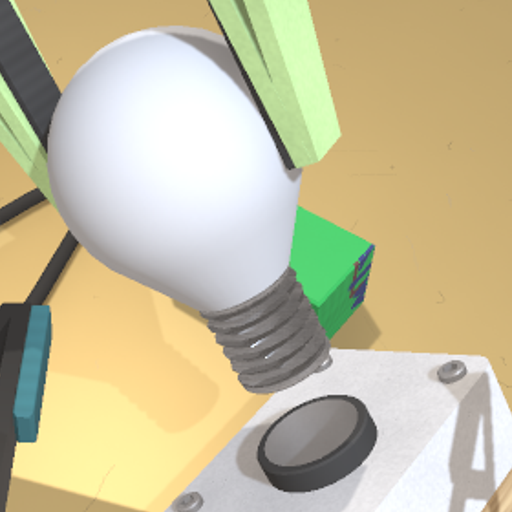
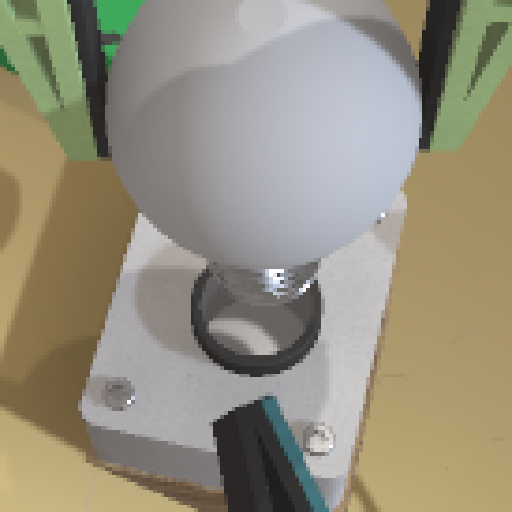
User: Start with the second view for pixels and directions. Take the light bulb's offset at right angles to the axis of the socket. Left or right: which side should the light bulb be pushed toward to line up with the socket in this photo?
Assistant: left
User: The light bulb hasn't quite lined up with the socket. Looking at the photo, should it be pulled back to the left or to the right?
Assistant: It should be pulled back to the left.
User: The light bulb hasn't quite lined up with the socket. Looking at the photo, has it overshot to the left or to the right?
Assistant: It has overshot to the right.
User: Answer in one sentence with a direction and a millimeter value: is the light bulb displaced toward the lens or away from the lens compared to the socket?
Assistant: It is displaced 2 mm away from the lens.
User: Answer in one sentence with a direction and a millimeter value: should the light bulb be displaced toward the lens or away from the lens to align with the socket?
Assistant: It should be displaced 2 mm toward the lens.
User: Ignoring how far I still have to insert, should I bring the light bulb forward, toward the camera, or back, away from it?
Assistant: I should bring it forward.
